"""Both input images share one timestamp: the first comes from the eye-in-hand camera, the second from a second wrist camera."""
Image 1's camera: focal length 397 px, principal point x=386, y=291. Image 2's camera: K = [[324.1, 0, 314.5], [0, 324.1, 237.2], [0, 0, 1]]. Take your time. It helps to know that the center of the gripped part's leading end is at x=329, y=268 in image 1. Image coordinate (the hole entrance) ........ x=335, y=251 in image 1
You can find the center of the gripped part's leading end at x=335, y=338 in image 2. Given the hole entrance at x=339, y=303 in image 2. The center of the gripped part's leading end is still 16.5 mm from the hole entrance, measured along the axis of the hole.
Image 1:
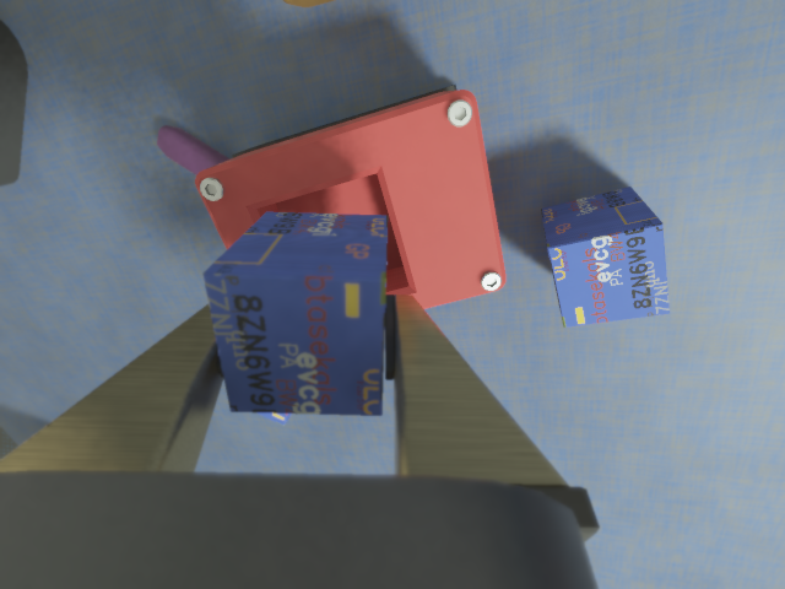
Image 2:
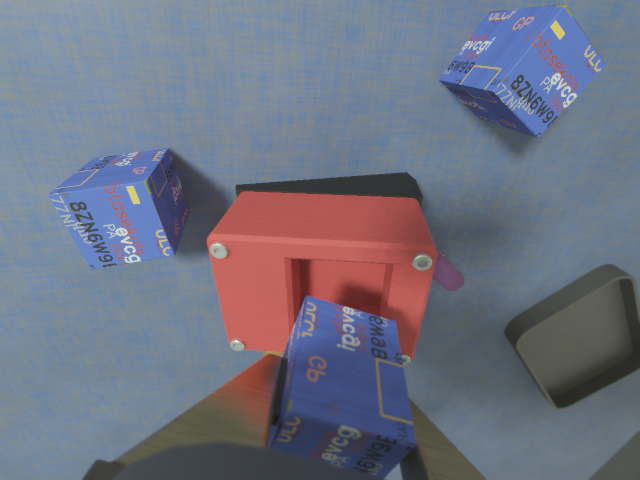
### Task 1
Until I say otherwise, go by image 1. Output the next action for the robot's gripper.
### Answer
Roll the gripped part 17.4 degrees counterclockwise, as seen from its rear end. Then slide it straight in.

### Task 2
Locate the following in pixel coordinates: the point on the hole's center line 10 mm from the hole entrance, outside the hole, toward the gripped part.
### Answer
x=332, y=263

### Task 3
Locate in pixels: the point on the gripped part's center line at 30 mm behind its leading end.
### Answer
x=309, y=326

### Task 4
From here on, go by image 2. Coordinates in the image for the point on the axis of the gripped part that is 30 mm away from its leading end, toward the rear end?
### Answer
x=332, y=423

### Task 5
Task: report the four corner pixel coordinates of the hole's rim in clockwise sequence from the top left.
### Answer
x=289, y=261, x=394, y=267, x=383, y=340, x=293, y=333

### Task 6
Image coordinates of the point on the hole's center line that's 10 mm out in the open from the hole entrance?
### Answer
x=338, y=322

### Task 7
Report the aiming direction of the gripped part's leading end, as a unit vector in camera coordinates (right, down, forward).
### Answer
[0.09, -0.52, 0.85]

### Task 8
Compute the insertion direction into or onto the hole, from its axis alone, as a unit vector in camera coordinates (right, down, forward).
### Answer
[0.11, -0.52, 0.85]

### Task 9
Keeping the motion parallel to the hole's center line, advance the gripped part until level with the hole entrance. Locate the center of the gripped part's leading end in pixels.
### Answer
x=338, y=305

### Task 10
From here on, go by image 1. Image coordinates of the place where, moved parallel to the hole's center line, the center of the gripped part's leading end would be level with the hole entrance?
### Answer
x=336, y=248

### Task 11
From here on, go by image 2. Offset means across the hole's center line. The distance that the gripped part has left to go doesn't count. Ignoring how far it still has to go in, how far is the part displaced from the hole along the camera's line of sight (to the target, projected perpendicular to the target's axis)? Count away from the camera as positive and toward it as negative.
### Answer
+1.0 mm

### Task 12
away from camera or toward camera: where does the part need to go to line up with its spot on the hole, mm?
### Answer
toward camera, 1.0 mm
